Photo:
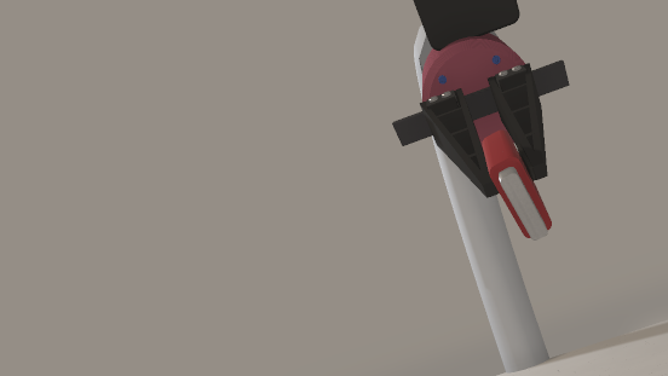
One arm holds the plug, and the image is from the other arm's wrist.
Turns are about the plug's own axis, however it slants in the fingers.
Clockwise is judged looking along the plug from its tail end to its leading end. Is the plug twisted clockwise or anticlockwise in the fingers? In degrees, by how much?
9 deg clockwise
